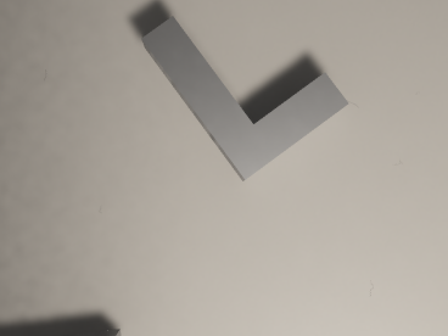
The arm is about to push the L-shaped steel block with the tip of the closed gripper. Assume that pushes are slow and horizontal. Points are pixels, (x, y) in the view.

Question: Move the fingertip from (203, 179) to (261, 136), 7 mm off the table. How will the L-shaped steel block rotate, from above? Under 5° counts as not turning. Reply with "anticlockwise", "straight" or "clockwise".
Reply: anticlockwise
